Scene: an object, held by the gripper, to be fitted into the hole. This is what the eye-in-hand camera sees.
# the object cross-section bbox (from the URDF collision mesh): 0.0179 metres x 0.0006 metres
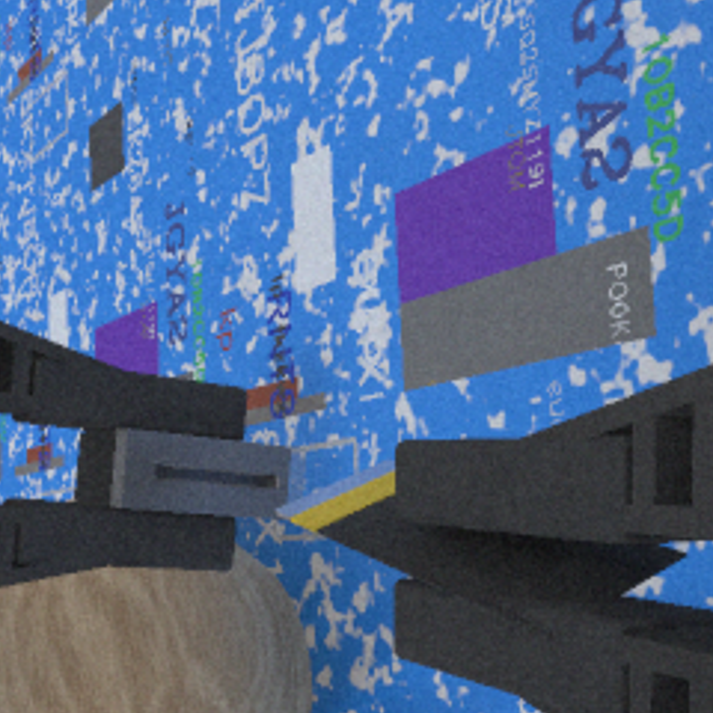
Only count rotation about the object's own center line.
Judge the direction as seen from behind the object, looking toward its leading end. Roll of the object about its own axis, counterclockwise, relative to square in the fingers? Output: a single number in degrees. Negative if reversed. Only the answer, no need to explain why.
21
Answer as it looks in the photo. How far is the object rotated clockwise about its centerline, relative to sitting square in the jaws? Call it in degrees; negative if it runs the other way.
-21
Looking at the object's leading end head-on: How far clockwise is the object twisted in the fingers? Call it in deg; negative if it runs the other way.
21
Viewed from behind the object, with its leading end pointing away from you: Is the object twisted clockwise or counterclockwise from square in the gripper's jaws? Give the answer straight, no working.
counterclockwise
